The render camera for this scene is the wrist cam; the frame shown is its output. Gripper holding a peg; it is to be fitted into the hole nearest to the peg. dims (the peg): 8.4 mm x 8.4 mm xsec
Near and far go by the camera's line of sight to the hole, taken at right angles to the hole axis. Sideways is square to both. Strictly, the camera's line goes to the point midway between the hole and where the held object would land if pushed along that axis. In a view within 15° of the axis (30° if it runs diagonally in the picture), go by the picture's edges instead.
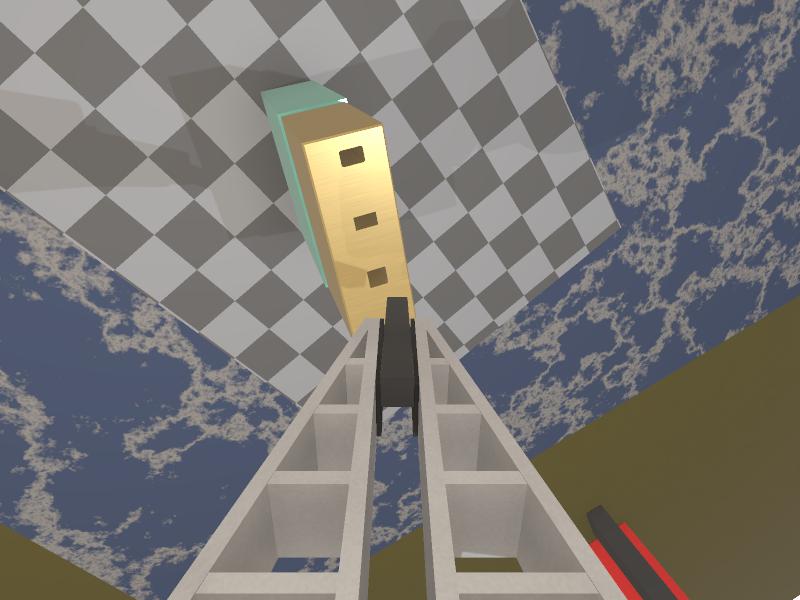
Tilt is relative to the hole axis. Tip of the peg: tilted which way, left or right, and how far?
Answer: 8° to the right
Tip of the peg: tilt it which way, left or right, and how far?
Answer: 8° to the left
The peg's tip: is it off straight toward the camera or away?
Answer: Away, by 22°.
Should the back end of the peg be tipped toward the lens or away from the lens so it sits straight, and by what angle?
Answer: Away from the lens, 22°
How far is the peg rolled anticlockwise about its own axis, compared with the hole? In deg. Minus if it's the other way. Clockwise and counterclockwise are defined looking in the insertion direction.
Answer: -12
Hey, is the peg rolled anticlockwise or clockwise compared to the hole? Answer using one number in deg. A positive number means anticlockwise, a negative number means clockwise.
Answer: -12
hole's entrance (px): (377, 277)
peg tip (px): (397, 306)
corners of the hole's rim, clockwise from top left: (366, 271), (385, 266), (388, 282), (370, 288)
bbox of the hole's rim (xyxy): [366, 266, 388, 288]
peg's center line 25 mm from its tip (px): (397, 324)
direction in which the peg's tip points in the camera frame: [0.00, -0.24, 0.97]
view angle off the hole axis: 31 degrees
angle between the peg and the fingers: 10 degrees
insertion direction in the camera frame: [-0.32, -0.46, 0.83]
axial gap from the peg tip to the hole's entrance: 28.1 mm
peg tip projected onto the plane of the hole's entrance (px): (377, 277)
